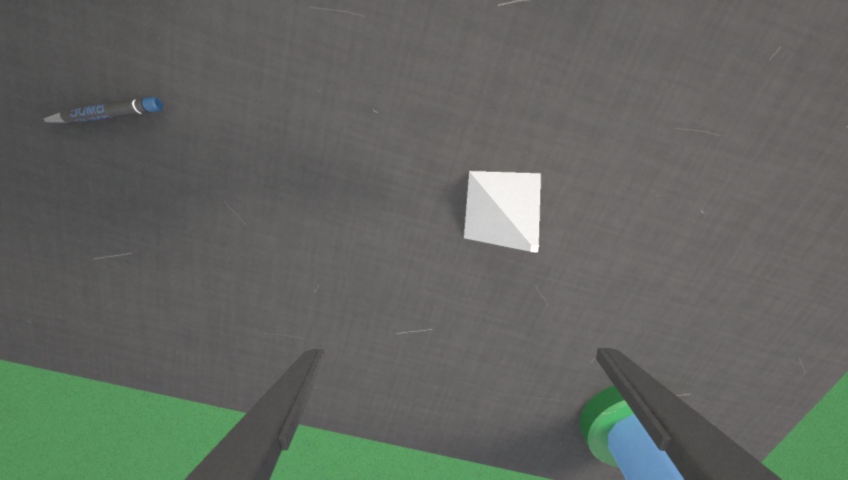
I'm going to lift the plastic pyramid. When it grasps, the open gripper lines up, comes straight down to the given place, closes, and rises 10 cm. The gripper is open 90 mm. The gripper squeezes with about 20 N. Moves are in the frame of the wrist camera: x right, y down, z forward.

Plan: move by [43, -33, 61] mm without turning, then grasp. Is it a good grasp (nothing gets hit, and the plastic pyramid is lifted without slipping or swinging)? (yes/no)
yes
